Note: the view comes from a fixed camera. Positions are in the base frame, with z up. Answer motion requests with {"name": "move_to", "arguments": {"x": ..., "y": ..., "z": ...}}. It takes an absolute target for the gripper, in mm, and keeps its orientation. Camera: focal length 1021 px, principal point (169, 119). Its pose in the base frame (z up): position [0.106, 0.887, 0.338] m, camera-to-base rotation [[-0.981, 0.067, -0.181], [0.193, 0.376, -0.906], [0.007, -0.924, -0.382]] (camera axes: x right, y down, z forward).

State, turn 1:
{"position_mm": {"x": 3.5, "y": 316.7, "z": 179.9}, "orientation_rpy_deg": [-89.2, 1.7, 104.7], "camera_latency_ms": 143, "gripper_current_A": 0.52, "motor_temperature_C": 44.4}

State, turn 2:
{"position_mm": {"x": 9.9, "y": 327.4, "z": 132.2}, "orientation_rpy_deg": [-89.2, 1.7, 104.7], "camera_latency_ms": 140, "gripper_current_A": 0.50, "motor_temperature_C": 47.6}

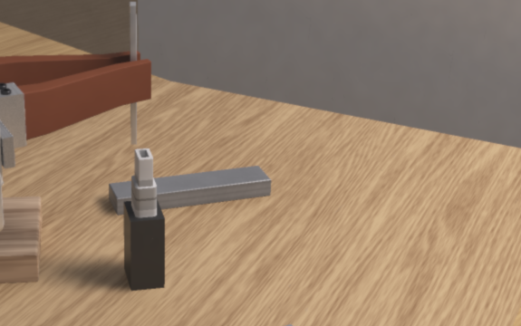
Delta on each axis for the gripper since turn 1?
{"x": 6.4, "y": 10.7, "z": -47.7}
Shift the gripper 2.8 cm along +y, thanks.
{"name": "move_to", "arguments": {"x": 9.9, "y": 355.4, "z": 132.2}}
